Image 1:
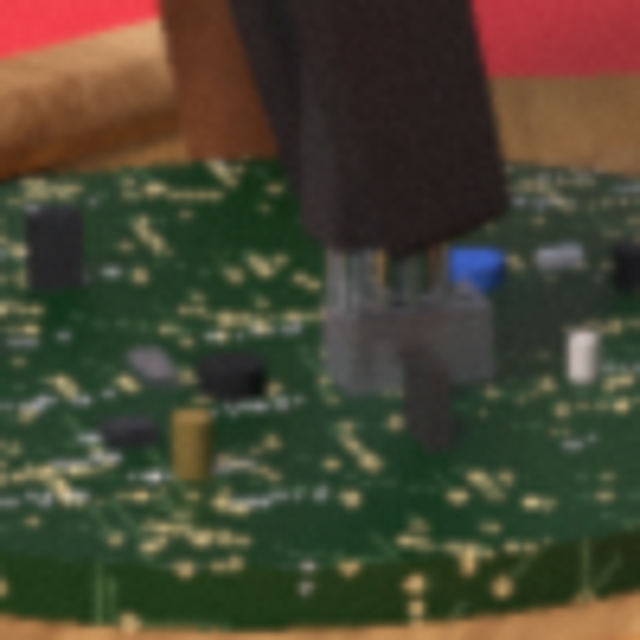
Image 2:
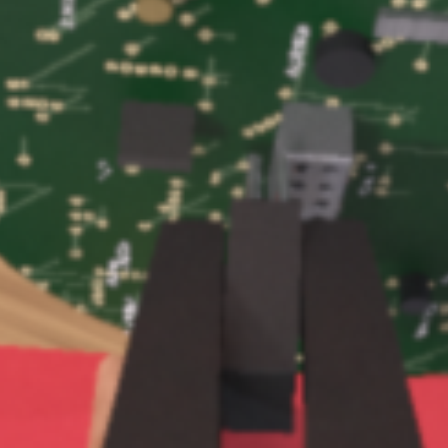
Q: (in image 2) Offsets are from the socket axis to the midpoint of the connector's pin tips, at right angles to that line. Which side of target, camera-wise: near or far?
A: Near.
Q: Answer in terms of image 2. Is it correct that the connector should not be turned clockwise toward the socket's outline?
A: No
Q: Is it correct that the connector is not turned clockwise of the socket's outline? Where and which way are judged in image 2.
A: Yes
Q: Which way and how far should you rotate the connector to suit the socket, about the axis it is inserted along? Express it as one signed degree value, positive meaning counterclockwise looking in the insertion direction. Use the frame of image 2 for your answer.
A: -7°
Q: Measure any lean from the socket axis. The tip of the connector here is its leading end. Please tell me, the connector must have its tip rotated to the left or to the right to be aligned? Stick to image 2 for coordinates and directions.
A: To the left.
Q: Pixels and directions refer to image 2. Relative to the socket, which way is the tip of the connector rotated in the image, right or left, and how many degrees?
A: Right, 2 degrees
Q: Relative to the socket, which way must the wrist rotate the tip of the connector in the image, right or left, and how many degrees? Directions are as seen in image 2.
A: Left, 2 degrees
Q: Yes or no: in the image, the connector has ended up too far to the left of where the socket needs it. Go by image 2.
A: Yes
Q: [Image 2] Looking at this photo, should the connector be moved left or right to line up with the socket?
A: It should be moved right.
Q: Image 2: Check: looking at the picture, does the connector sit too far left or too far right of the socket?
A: Too far left
